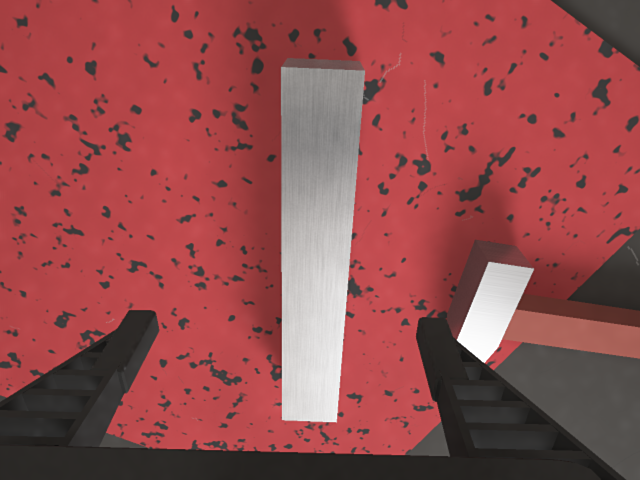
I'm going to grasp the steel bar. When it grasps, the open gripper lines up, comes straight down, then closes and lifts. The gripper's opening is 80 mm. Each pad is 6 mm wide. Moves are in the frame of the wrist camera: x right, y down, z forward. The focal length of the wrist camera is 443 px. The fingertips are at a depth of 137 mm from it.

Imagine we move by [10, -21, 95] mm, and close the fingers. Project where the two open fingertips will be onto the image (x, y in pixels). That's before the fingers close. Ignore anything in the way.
[243, 248] and [396, 252]

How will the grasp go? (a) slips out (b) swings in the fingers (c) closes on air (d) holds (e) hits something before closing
d
